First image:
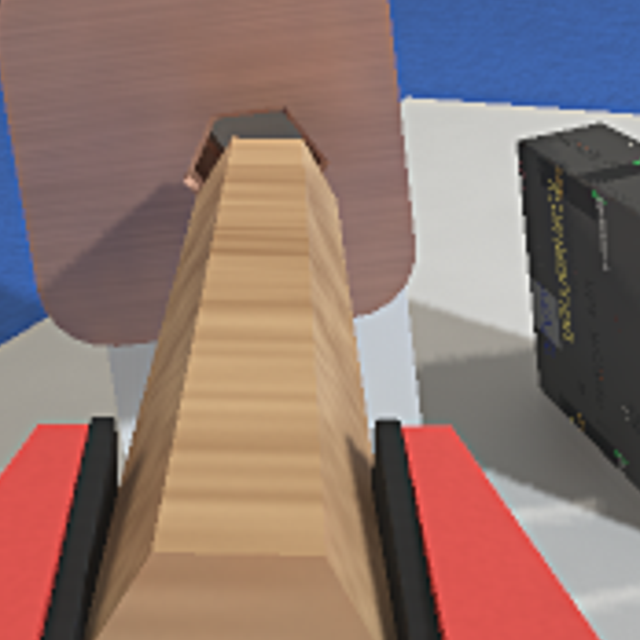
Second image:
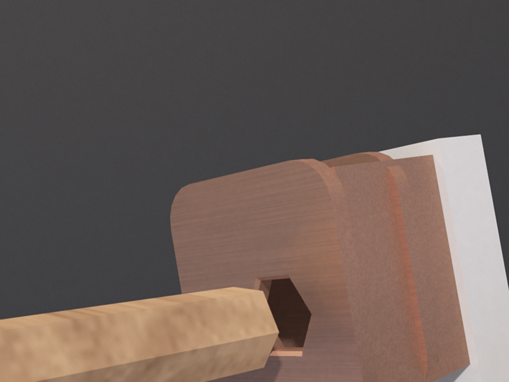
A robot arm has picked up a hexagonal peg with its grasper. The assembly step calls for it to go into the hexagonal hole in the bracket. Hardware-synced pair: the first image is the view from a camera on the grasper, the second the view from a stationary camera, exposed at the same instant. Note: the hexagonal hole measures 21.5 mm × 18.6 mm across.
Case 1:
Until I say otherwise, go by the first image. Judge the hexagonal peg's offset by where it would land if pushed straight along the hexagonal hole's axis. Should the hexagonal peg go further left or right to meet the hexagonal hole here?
left
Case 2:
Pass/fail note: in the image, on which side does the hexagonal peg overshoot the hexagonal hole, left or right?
Right
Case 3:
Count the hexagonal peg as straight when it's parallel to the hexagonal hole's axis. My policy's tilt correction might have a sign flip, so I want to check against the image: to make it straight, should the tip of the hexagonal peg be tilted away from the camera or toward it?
The tip should be tilted toward the camera.
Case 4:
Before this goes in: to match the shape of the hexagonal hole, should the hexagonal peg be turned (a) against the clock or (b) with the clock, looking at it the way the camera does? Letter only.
a
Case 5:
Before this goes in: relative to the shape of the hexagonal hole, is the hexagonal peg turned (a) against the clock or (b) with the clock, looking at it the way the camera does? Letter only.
b
